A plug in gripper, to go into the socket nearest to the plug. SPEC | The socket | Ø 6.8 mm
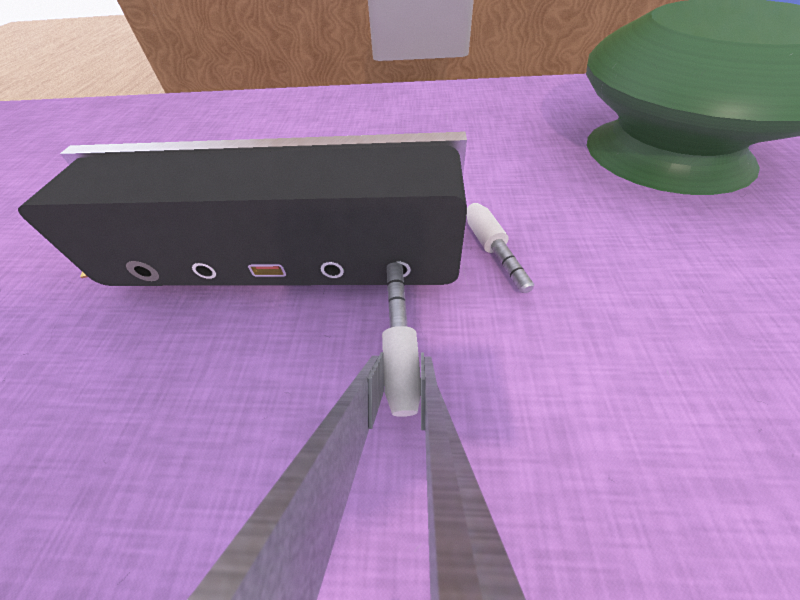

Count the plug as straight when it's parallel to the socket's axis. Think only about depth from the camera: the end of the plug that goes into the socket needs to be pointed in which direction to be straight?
Away from the camera

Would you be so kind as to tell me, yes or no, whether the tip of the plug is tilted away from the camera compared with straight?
No

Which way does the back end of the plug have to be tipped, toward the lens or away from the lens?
Toward the lens

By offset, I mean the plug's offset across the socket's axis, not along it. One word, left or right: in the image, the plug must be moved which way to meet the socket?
right

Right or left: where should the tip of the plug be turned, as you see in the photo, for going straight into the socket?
right

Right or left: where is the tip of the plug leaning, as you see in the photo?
left

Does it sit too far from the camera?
No.
